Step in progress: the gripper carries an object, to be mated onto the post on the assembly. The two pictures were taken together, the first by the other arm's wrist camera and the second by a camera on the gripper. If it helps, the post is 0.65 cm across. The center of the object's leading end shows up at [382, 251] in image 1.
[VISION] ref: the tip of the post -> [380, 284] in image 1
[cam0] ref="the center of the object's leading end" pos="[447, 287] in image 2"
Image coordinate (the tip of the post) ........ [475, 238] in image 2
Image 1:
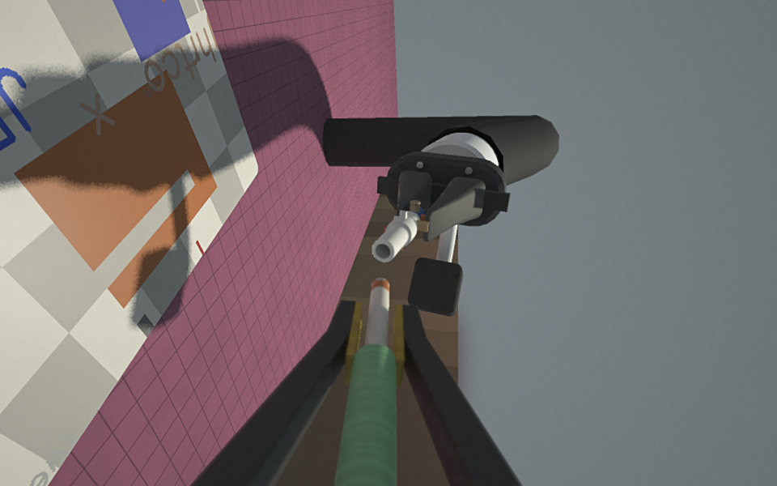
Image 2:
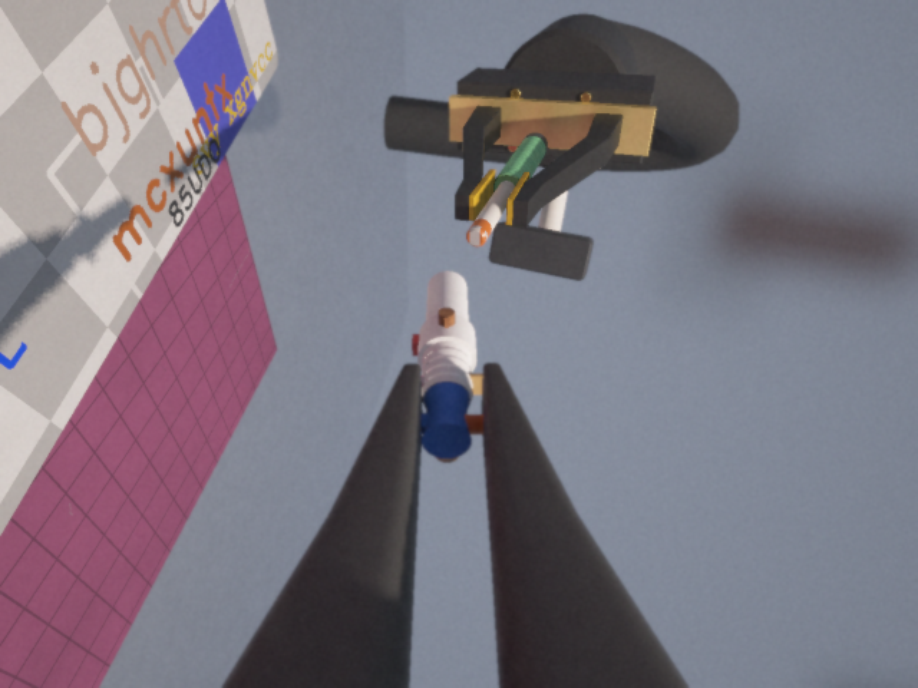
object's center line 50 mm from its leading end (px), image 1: [413, 218]
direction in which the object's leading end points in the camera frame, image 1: [-0.32, 0.34, -0.89]
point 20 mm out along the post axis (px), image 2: [456, 267]
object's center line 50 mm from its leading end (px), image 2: [446, 414]
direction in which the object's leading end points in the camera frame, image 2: [-0.02, -0.60, 0.80]
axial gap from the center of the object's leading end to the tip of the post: 28.4 mm
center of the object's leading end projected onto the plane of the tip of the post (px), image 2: [474, 244]
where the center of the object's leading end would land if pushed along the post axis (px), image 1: [380, 279]
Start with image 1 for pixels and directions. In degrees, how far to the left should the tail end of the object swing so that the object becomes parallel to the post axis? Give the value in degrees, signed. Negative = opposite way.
18
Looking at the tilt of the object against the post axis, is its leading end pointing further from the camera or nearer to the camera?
further
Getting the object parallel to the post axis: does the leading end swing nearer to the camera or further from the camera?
nearer
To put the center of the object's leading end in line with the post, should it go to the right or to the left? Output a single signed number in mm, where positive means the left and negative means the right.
-0.1
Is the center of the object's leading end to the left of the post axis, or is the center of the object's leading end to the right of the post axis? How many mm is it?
left, 0.1 mm
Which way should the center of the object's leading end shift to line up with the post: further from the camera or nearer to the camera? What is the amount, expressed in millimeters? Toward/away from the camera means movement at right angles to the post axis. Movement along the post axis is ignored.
further, 2.0 mm
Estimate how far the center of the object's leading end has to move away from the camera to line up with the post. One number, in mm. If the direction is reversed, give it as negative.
2.0
